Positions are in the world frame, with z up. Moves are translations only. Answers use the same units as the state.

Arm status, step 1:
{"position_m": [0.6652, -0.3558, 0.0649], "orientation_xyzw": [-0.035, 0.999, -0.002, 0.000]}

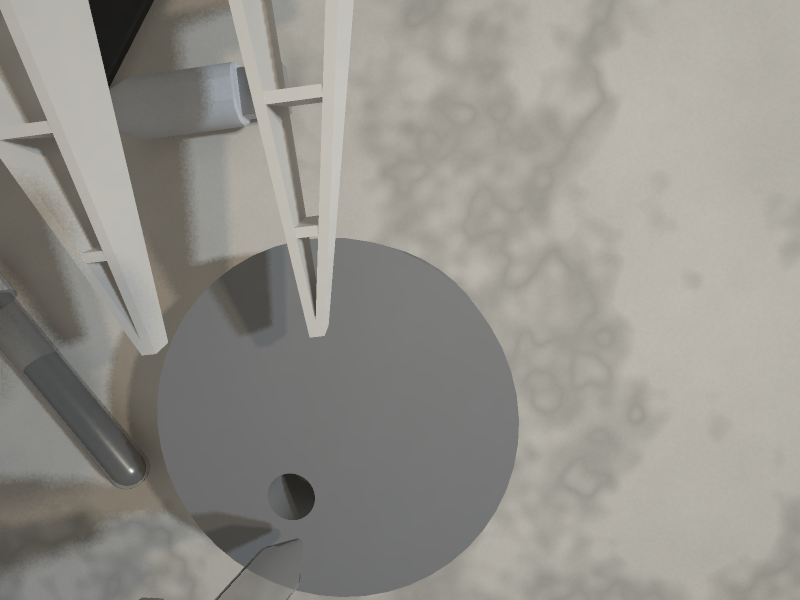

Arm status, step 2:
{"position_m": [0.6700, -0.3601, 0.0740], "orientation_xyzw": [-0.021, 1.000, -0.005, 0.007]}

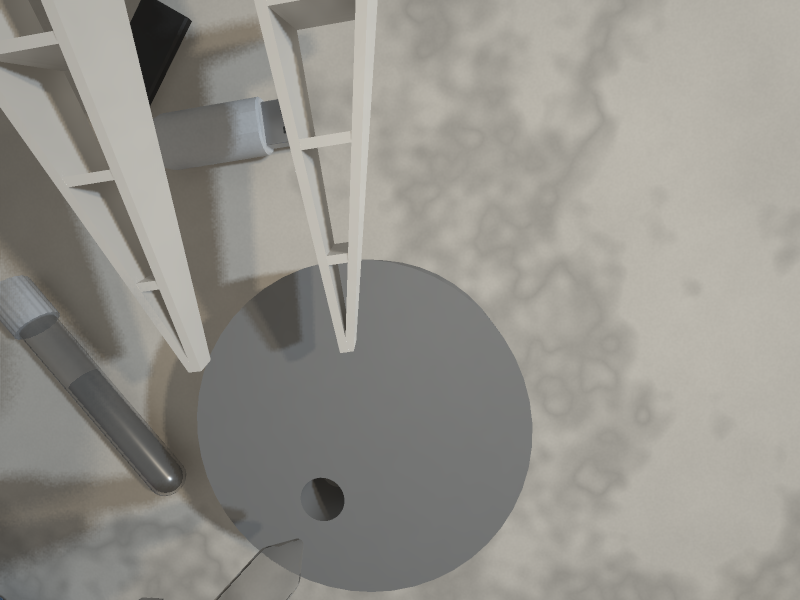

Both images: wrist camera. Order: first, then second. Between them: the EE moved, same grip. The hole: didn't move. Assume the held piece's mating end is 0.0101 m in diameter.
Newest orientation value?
[-0.021, 1.000, -0.005, 0.007]
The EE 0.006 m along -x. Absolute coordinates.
[0.6640, -0.3601, 0.0740]
